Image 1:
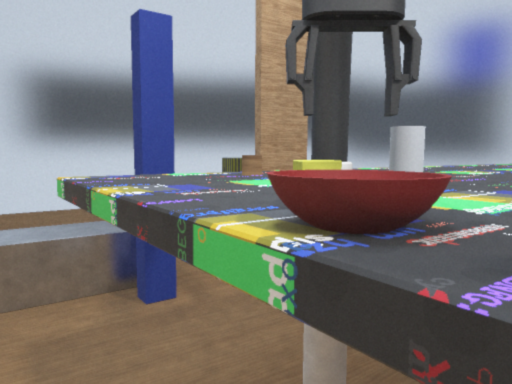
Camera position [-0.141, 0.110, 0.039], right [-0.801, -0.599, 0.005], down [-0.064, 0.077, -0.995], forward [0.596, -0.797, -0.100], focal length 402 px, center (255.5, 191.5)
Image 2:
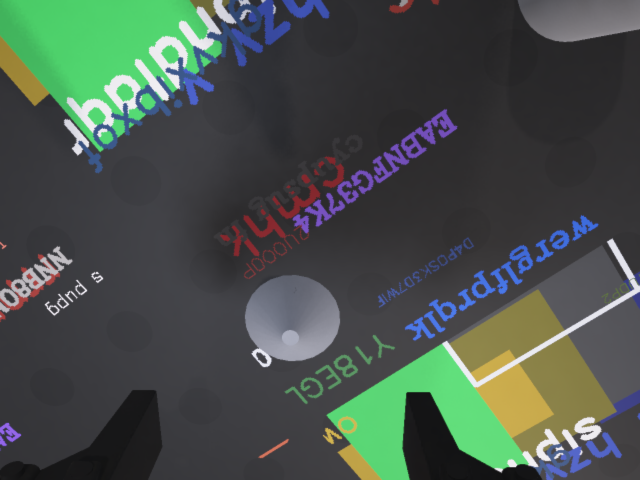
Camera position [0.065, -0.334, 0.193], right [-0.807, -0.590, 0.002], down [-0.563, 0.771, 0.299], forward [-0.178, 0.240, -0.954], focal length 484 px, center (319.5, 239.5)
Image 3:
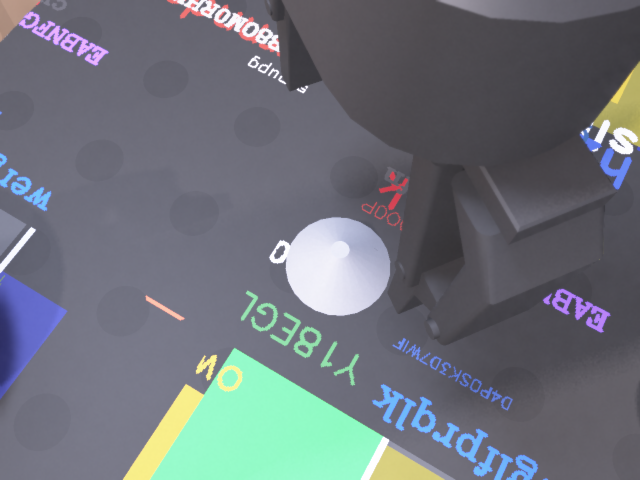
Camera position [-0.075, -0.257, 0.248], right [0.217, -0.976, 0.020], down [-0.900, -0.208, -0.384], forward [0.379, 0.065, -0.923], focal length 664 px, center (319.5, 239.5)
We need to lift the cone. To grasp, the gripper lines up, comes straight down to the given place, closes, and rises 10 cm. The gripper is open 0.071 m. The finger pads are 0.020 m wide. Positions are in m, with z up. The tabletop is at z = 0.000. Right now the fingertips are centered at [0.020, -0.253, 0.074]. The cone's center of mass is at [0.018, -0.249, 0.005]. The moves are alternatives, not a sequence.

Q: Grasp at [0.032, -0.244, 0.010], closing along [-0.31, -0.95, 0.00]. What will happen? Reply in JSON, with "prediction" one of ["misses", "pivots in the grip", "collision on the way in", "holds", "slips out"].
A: {"prediction": "slips out"}

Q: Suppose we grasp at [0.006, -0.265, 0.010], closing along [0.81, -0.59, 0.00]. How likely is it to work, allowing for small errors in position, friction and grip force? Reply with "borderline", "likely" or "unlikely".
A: unlikely
